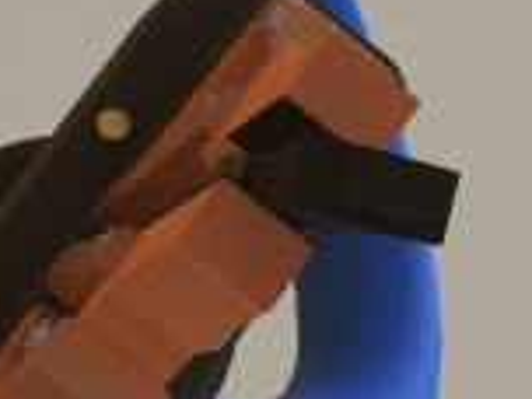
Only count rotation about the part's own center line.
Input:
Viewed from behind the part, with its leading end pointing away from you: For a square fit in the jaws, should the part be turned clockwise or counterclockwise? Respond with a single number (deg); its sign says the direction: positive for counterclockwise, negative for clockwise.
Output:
24
